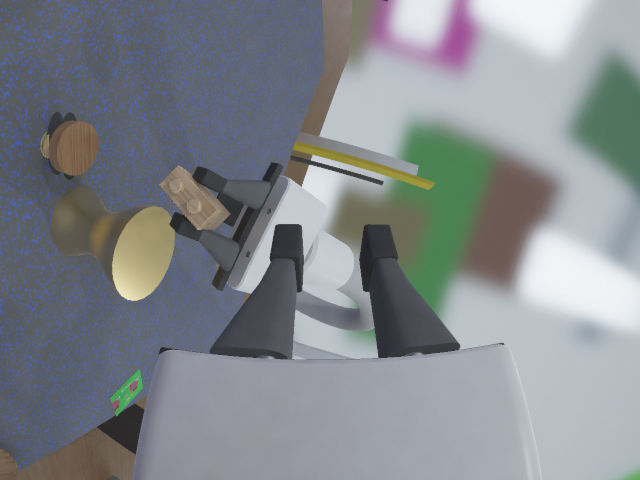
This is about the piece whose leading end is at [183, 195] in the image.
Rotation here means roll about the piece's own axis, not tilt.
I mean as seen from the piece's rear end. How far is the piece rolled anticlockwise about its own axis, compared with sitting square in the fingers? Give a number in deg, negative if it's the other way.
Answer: 20
